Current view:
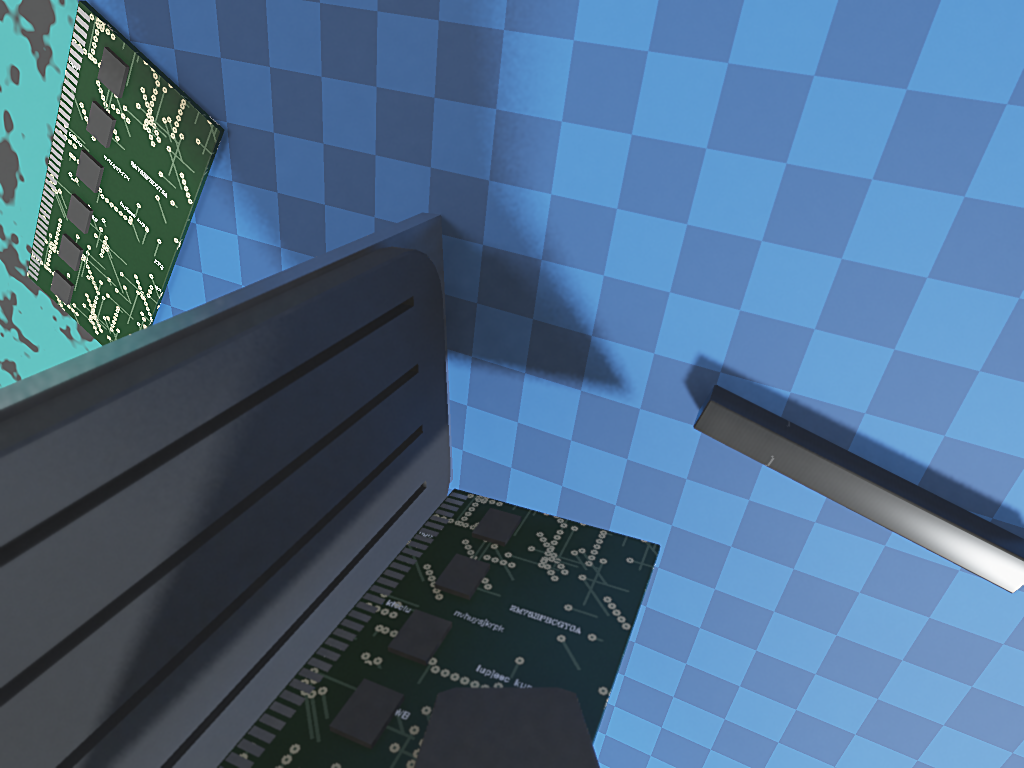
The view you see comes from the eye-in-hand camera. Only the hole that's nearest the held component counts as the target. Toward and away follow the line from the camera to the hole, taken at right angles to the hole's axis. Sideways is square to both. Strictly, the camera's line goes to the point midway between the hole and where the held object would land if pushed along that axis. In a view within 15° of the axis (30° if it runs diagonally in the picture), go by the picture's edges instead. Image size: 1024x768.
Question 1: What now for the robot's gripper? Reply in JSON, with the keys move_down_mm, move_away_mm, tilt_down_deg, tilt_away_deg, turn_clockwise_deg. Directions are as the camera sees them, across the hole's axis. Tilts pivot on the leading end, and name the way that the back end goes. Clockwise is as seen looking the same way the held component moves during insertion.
{"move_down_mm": 0.0, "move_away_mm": 0.0, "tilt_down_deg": 0, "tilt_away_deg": 0, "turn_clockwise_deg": 0}
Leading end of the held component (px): (320, 648)
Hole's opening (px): (287, 635)
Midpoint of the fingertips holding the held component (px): (506, 710)
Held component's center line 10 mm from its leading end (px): (377, 670)
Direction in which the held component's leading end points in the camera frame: [-0.92, -0.19, 0.35]
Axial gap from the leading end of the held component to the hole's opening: 6.3 mm
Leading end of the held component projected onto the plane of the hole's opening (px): (287, 635)
